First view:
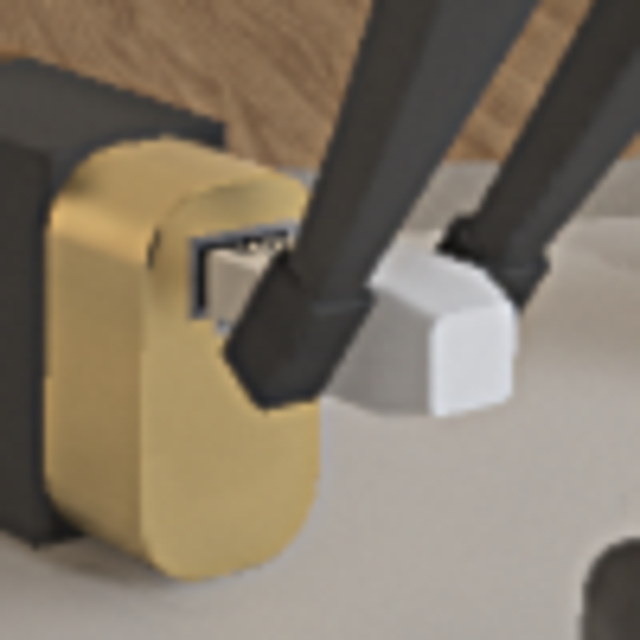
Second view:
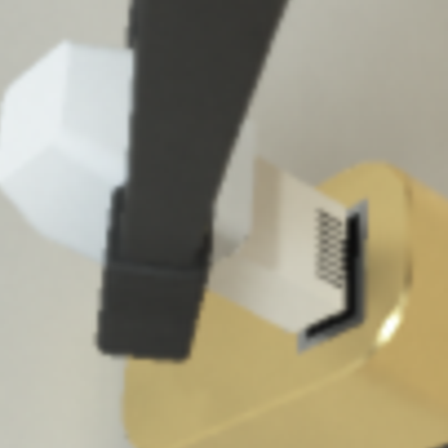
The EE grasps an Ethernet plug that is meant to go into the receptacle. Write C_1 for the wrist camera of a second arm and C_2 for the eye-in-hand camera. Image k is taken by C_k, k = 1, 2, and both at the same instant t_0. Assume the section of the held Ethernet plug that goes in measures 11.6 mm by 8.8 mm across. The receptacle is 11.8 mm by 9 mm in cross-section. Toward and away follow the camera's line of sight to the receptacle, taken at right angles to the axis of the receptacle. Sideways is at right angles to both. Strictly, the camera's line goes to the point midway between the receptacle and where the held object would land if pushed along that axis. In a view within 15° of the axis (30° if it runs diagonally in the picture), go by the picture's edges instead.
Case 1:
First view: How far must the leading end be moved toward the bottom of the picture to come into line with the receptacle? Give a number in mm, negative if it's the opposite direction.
-0.1
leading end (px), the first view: x=251, y=274
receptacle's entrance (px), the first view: x=242, y=269
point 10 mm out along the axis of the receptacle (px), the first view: x=301, y=292
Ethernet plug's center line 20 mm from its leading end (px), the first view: x=372, y=320
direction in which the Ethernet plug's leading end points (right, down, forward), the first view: [-0.59, -0.14, 0.79]
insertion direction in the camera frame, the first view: [-0.59, -0.14, 0.79]
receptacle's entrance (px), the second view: x=332, y=276
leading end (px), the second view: x=321, y=271
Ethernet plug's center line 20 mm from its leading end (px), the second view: x=166, y=186
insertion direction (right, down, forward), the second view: [0.79, 0.31, 0.53]
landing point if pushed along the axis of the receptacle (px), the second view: x=332, y=276
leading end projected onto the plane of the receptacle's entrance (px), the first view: x=242, y=270
